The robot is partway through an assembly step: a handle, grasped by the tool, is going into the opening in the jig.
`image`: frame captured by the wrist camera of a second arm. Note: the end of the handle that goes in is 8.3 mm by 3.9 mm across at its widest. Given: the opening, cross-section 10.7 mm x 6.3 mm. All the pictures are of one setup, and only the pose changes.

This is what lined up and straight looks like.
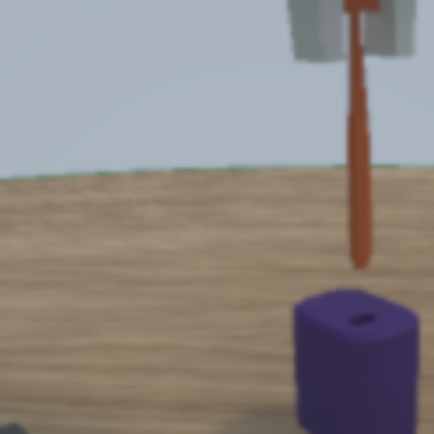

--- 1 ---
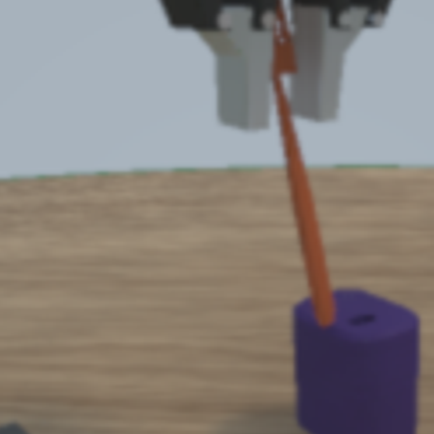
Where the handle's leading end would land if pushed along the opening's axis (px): x=327, y=324
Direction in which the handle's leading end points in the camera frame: [0.21, 0.92, 0.33]

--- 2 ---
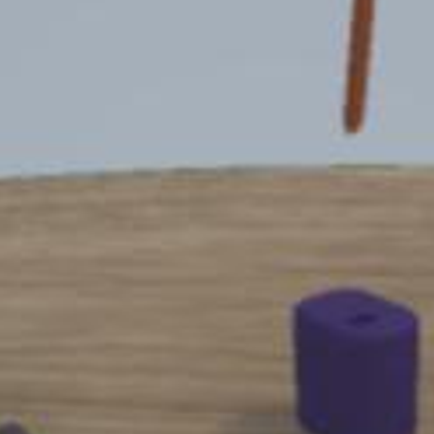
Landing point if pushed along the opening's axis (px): x=355, y=309
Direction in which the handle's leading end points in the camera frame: [-0.05, 0.81, 0.59]

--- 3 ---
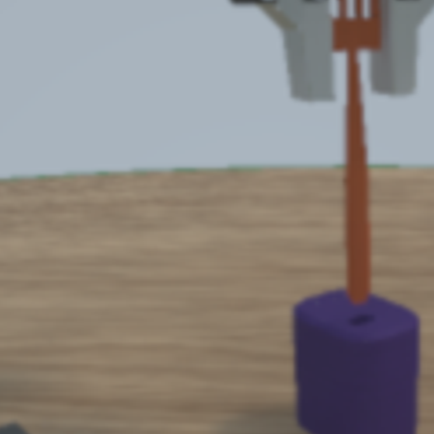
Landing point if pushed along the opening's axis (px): x=359, y=320
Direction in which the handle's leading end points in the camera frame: [0.05, 0.91, 0.42]
